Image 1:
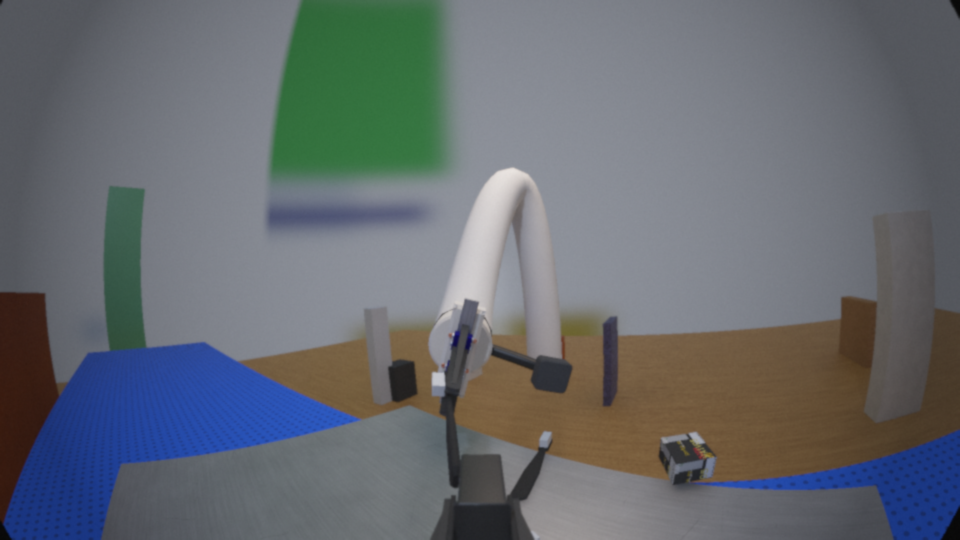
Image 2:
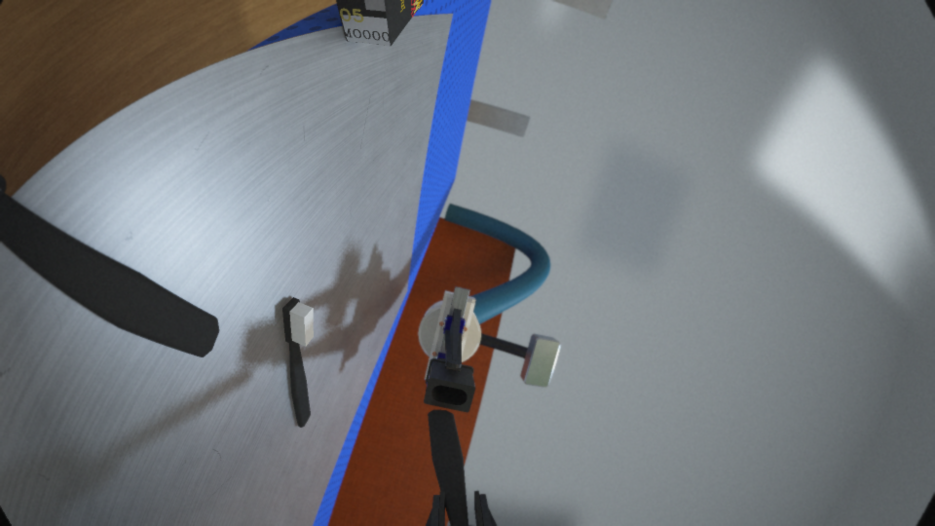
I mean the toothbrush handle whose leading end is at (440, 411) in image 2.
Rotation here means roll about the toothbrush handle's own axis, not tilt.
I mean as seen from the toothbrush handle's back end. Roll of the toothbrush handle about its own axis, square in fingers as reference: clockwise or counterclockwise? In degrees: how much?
Clockwise, 8.8 deg

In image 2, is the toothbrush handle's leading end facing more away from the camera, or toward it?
Away
